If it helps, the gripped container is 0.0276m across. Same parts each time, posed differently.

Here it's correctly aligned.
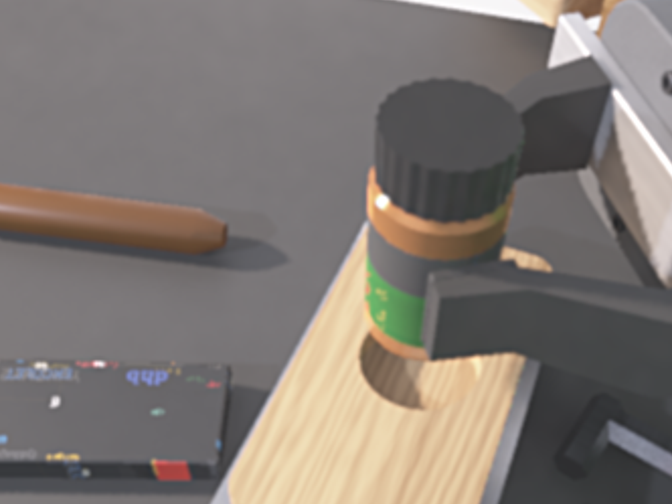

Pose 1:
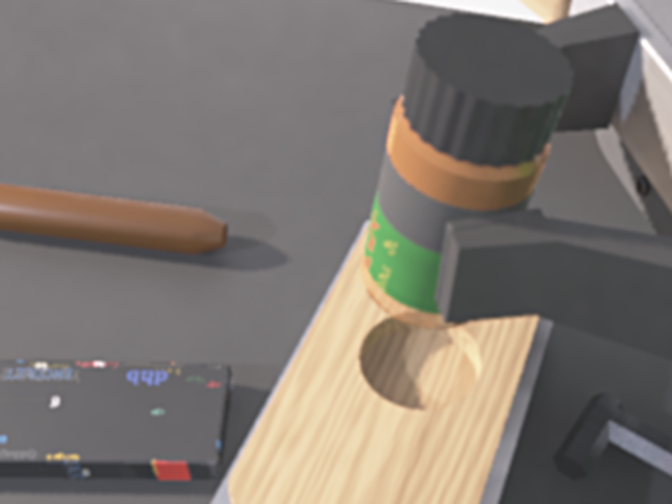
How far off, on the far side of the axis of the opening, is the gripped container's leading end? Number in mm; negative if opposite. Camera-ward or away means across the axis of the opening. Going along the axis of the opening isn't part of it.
-4
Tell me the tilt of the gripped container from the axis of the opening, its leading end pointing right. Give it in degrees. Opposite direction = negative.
-7.2
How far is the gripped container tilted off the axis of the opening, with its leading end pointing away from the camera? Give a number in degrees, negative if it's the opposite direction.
-2.6
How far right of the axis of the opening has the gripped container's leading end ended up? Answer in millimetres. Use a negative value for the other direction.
-1
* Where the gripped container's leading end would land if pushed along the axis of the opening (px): (414, 370)

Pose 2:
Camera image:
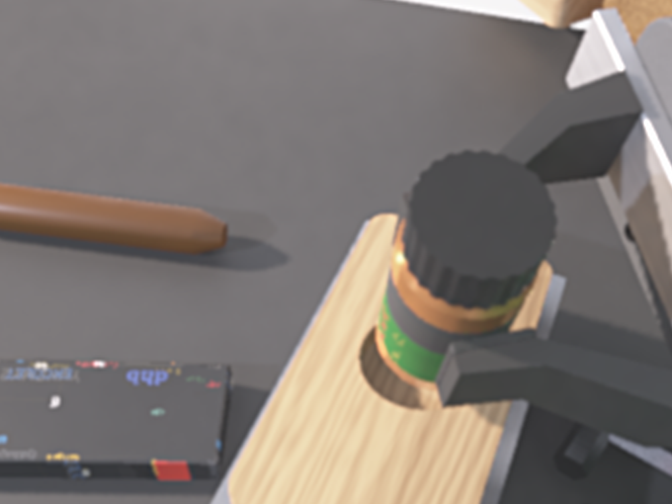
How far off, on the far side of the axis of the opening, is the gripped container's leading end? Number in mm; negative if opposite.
-1
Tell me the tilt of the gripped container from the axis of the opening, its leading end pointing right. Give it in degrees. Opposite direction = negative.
-5.1
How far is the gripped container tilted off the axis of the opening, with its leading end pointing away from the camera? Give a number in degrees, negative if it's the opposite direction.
13.4
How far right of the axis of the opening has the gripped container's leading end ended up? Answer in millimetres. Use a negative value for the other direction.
3
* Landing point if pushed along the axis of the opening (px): (432, 362)
